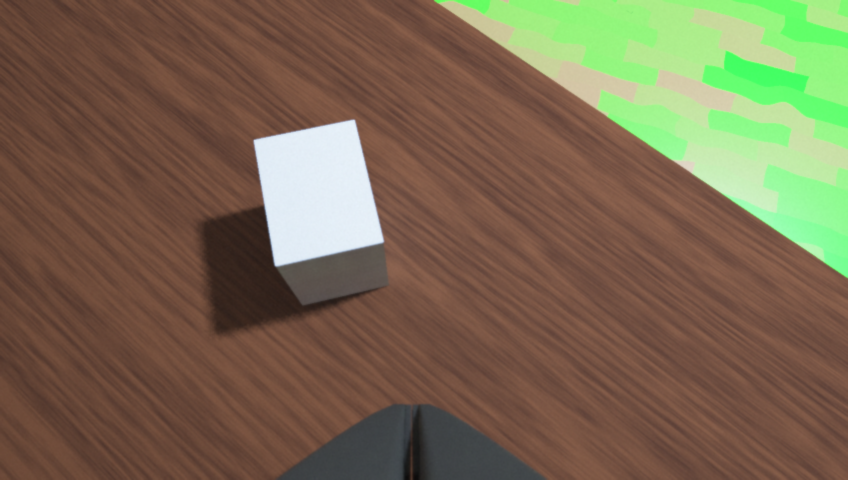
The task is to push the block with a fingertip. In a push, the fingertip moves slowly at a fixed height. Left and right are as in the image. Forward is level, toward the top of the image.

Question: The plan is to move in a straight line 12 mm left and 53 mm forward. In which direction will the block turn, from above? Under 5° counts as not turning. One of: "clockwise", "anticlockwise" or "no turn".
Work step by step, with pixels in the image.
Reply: The push goes from [411, 412] to [370, 224].
In the image, it goes mostly up.
The center of mass is at [326, 218]. Projected to the push's height, it's at [322, 204].
The push's line passes right of the center of mass.
Pushing up, right of the center of mass, turns it counterclockwise.
Answer: anticlockwise
